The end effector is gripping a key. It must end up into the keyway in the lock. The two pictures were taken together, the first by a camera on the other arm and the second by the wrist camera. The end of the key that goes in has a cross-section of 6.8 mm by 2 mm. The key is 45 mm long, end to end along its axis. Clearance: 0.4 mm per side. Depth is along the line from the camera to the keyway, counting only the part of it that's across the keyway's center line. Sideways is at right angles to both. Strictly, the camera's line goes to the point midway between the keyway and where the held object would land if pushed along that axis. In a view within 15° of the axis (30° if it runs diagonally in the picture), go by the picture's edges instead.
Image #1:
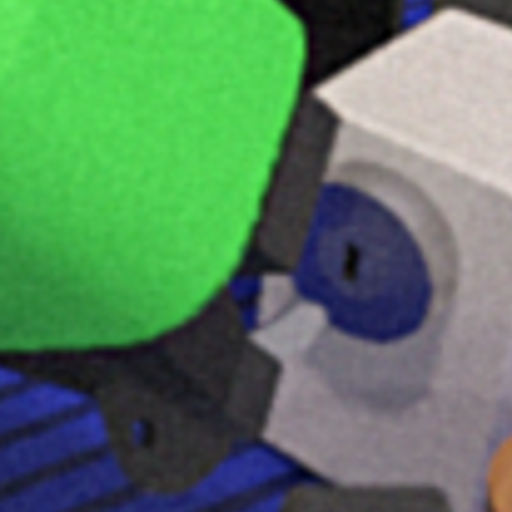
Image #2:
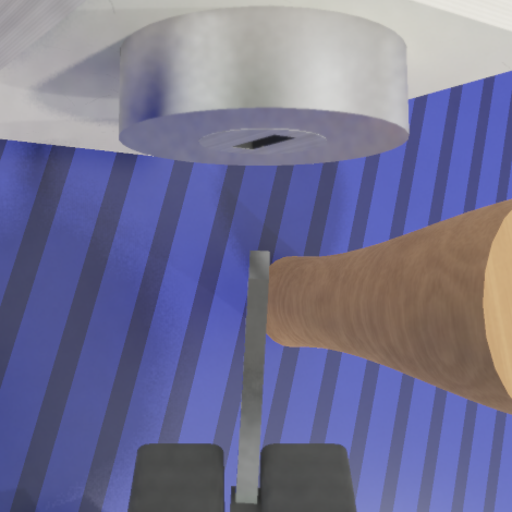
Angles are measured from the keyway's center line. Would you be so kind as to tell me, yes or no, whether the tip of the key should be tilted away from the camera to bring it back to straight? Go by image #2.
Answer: No
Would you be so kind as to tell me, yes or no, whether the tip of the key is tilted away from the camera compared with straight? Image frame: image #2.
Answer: Yes
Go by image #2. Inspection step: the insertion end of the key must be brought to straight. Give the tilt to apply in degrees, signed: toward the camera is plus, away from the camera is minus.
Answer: 2.4°
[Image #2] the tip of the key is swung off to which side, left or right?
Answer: right
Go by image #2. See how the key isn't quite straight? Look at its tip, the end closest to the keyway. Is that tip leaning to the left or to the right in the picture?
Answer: Right
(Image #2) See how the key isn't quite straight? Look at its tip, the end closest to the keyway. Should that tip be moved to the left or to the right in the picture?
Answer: Left
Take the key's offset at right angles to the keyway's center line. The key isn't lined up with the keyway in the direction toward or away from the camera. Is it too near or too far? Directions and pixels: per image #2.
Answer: Too far
